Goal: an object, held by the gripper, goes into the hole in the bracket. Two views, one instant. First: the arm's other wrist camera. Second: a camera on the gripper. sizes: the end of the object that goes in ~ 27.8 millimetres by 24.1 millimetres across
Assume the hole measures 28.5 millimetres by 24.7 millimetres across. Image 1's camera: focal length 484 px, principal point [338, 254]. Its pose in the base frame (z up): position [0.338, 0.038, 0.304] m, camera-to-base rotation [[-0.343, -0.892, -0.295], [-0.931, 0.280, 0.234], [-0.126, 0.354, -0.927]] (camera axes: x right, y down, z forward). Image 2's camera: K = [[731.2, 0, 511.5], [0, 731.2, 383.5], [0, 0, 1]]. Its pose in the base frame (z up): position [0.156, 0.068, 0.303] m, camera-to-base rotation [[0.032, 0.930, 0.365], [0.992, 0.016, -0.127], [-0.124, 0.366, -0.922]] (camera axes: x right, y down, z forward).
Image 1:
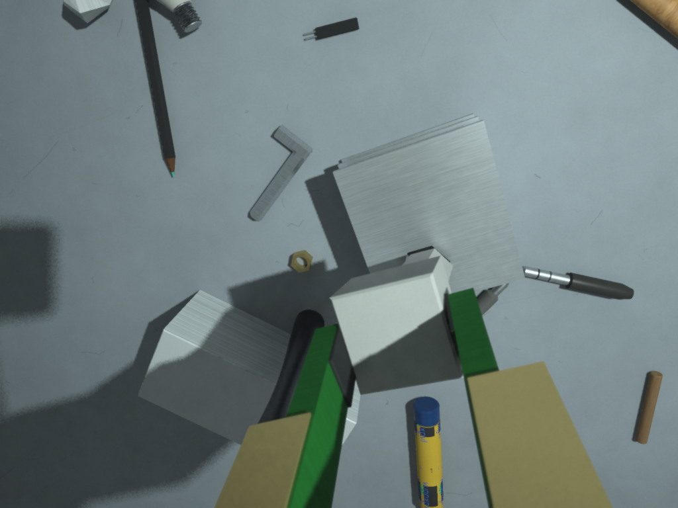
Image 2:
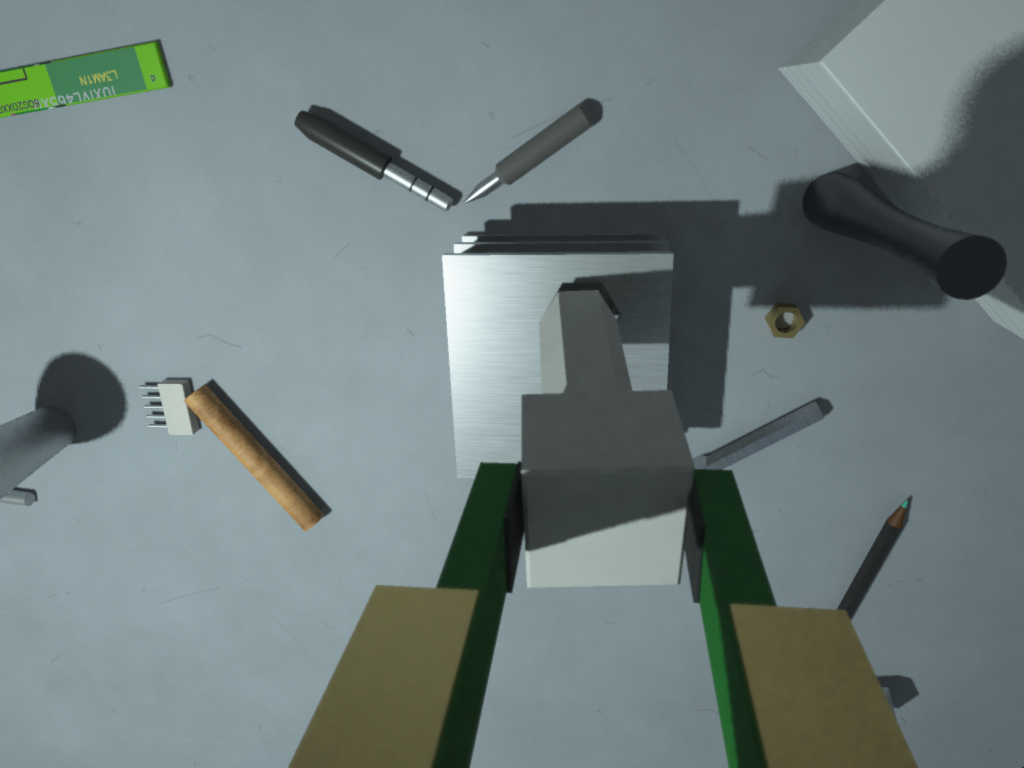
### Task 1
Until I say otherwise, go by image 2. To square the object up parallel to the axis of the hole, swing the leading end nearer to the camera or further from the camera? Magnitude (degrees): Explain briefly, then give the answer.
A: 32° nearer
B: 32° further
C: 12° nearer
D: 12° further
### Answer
If it were straight, the object would be seen about 17° from end-on
It's seen about 29° from end-on
Its back end leans 29 - 17 = 12° further from the camera, so its leading end points nearer to the camera
Answer: D
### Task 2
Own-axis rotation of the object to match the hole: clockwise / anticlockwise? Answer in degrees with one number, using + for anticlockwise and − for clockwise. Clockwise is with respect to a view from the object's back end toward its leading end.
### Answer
0
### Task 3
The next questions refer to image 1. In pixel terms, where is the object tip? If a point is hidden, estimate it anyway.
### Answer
[428, 271]
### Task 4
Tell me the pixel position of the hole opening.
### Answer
[425, 268]
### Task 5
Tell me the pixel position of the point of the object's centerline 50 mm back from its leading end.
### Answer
[416, 295]
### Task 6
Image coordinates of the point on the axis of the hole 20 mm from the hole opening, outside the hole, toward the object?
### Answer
[427, 282]
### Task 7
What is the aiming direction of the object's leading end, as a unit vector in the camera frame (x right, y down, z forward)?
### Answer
[0.29, -0.19, 0.94]
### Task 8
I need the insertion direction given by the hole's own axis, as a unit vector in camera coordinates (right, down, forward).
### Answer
[0.13, -0.35, 0.93]
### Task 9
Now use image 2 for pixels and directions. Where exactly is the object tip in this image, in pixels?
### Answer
[577, 321]
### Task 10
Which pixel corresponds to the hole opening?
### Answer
[582, 315]
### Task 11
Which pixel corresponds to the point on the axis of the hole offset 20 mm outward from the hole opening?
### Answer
[580, 331]
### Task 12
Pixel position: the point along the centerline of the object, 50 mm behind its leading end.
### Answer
[588, 400]
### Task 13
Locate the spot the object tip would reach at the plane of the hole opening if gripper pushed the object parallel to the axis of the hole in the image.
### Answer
[578, 315]
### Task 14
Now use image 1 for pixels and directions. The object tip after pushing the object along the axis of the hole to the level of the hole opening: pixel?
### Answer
[428, 267]
